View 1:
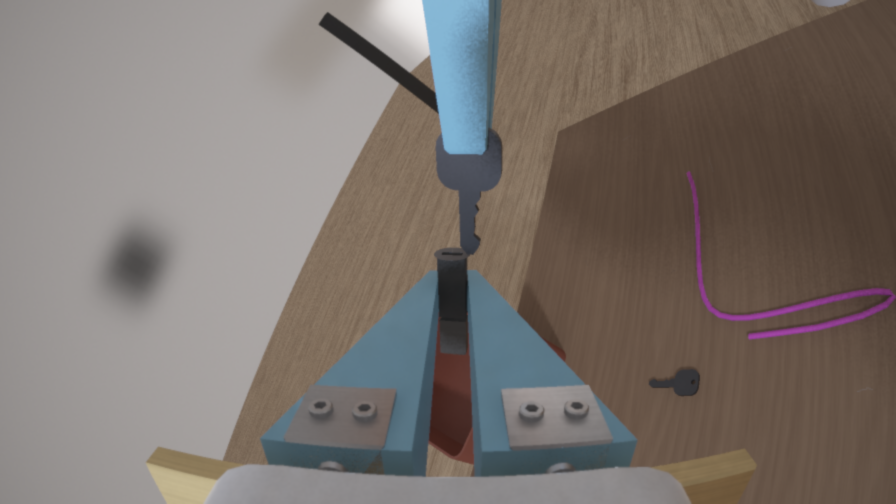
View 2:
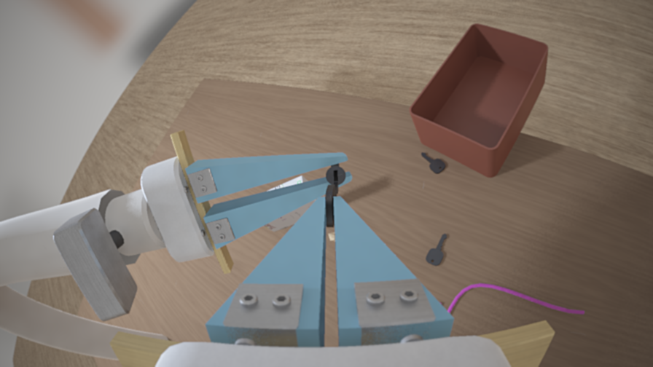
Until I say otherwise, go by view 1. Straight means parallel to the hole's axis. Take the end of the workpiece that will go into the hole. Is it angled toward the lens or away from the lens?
Away from the lens
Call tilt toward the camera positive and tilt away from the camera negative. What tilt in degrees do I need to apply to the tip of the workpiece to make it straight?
+7°
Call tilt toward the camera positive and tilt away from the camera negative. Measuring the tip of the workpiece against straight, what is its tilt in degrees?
-7°
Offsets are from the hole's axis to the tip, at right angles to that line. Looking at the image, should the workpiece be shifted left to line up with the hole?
Yes
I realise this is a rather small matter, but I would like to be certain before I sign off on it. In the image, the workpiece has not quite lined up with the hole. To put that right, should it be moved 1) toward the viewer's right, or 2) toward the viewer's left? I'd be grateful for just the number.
2
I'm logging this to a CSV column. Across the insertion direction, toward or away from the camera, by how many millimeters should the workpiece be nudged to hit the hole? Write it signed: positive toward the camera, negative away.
-1
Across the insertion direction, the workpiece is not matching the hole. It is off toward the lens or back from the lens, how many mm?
Toward the lens, 1 mm.
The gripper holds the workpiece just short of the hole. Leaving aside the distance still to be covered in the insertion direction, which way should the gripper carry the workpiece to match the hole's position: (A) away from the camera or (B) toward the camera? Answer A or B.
A
